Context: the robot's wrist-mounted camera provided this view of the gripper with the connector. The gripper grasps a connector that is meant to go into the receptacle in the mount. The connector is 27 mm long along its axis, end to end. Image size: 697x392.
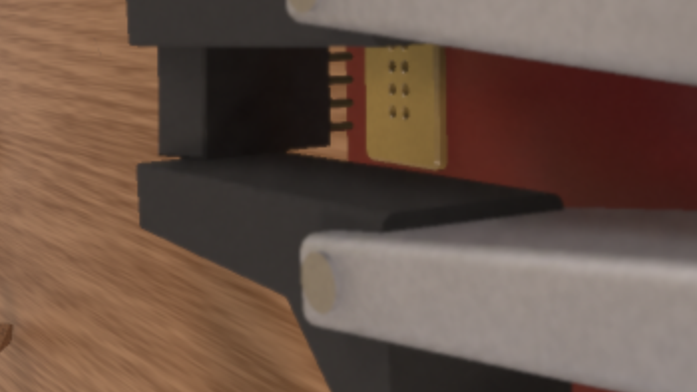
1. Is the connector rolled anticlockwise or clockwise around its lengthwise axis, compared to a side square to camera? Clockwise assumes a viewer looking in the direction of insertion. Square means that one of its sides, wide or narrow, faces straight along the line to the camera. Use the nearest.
clockwise

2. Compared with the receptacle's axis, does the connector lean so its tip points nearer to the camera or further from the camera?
further

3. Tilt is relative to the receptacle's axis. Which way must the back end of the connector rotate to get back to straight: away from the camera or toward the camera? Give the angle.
Away from the camera, 26°

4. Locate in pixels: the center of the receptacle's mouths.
[398, 78]

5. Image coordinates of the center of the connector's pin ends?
[339, 90]

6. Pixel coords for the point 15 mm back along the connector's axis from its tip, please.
[255, 96]

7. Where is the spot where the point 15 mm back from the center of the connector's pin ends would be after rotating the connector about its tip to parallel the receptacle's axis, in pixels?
[214, 95]

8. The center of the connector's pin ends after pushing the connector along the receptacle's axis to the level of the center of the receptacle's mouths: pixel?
[396, 88]
